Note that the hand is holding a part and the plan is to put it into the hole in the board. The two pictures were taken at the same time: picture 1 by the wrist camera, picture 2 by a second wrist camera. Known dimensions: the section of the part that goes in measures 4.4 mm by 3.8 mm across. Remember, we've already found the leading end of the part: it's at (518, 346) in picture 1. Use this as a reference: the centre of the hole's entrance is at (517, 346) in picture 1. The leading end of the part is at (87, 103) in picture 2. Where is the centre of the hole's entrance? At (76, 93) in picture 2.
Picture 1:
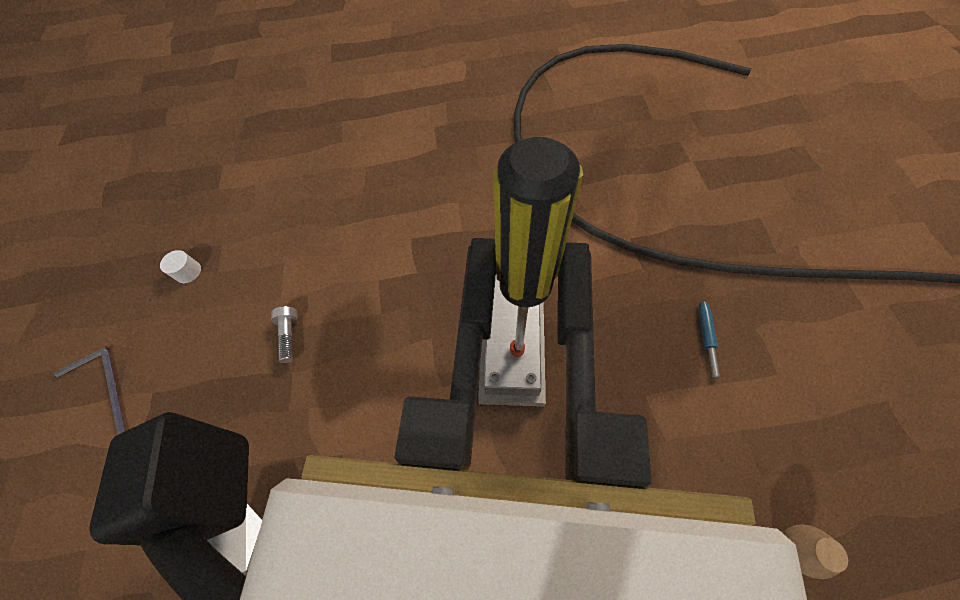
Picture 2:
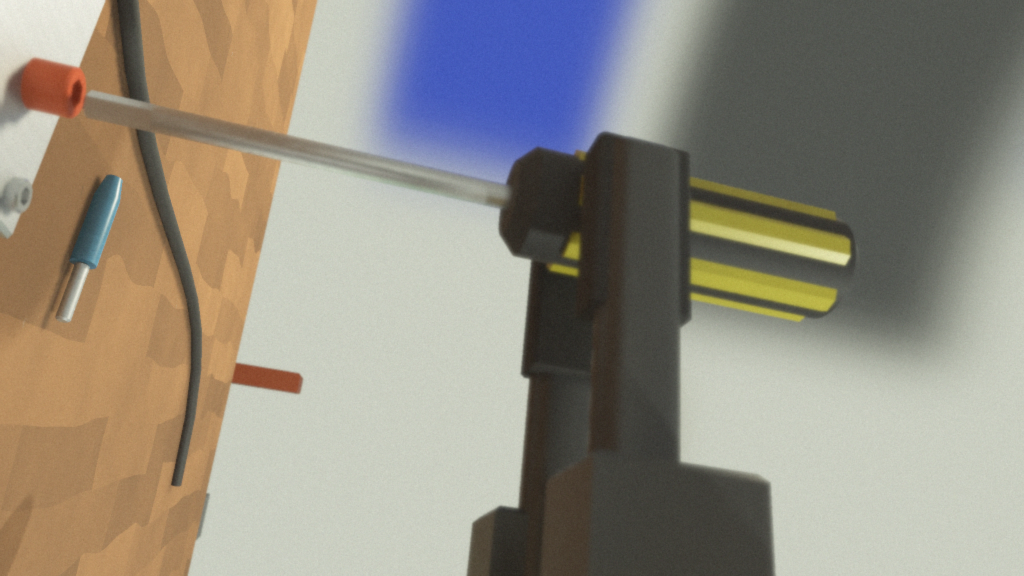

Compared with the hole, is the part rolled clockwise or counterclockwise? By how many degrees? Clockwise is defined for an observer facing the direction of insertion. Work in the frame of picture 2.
Clockwise, 3 deg
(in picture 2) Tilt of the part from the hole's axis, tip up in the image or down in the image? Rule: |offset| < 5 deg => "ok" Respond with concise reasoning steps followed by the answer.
Tip at (87, 103)
50 mm back along its center line: (401, 174)
If it were straight, that would be at (401, 174)
The difference has a component of 0.0 px down in the image
At about 5.91 px/mm, that's 0.0 / 5.91 = 0.0 mm
Its back end leans asin(0.0 / 50) = 0° that way
Answer: ok
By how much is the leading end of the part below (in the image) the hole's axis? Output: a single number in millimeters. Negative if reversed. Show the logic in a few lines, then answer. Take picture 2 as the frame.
Tip at (87, 103), hole at (76, 93)
Gap along the axis ≈ 1.7 mm
Pushed straight in, it lands at (75, 101)
Its miss has a component of 7.6 px down in the image
Scale that way ≈ 6.44 px/mm
Offset = 7.6 / 6.44 = 1.2 mm
Answer: 1.2
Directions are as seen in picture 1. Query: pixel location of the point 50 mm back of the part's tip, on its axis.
(523, 307)
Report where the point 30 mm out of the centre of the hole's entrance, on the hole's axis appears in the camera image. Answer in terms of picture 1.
(519, 325)
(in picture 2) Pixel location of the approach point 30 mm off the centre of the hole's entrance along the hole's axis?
(272, 137)
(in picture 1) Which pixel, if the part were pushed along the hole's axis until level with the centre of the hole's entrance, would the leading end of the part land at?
(518, 347)
